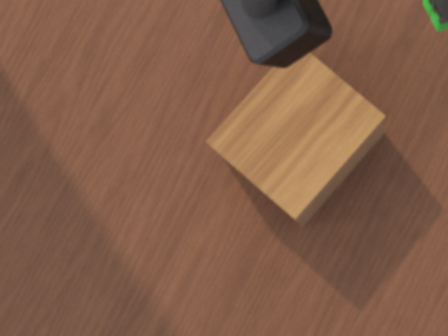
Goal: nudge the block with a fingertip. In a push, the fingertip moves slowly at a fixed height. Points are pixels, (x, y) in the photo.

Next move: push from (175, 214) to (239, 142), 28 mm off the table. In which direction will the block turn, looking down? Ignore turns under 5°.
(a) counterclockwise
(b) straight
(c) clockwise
c
